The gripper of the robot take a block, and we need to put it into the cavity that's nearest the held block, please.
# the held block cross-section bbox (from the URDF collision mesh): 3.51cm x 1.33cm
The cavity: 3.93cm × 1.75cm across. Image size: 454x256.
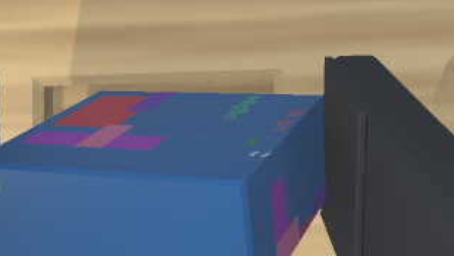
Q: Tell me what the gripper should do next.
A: Swing the block's back end 17.3° right and 14.9° up in the image, pivoting on its leading end. Move the block 10 mm left. Then slide it straight in.

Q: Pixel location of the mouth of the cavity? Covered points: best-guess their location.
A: (156, 136)

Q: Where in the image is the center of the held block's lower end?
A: (210, 136)

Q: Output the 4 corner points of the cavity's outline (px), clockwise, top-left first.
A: (41, 86), (273, 79), (279, 190), (41, 192)

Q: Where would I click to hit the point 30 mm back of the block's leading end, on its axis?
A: (111, 221)

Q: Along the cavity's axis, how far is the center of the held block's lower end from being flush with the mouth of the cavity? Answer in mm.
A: Can't tell exactly from nearly end-on: about 11 to 26 mm. A look from the side would help.

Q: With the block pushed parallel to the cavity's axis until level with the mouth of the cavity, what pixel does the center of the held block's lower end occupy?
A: (217, 130)

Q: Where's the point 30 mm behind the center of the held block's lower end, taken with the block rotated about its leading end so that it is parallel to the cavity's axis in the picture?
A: (186, 154)
